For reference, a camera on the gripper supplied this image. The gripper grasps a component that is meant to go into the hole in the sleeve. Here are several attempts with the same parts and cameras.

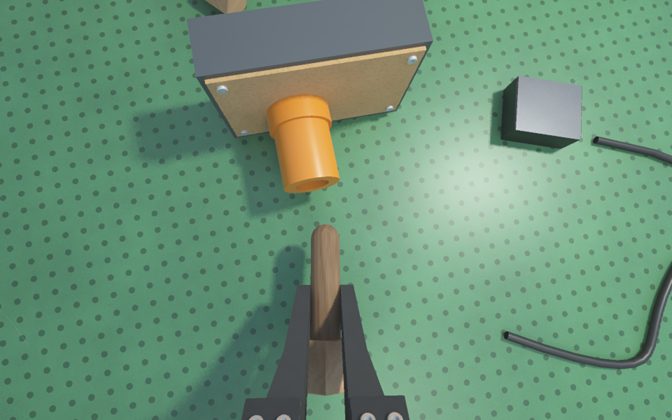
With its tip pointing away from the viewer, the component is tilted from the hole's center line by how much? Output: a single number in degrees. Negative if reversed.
7

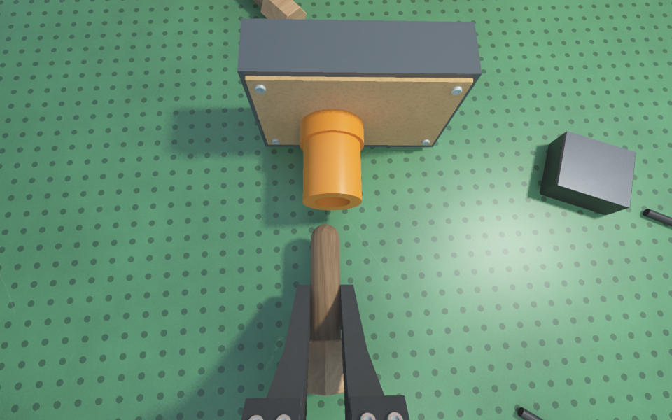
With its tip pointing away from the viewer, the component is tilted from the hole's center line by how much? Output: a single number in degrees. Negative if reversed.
0
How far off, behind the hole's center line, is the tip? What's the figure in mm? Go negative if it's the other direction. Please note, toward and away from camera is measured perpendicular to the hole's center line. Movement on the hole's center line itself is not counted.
8.2

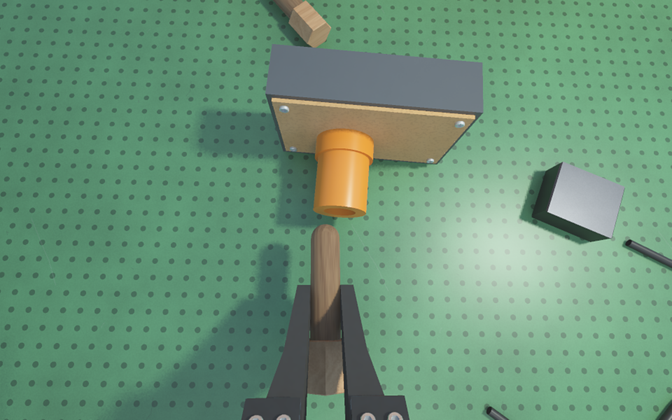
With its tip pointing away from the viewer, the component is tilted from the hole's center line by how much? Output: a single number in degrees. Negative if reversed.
3

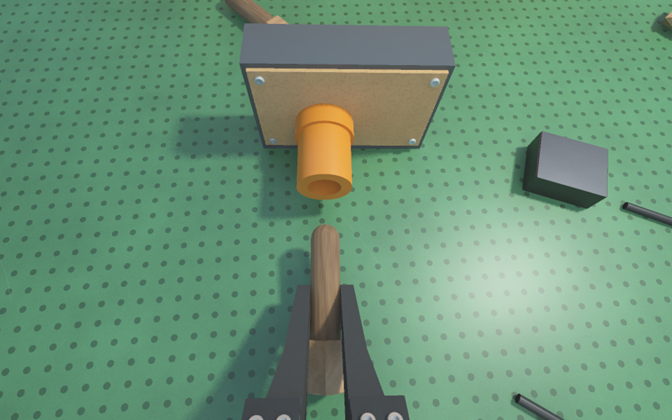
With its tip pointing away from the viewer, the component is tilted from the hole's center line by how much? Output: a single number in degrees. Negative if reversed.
-8
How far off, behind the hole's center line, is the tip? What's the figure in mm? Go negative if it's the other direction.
2.7
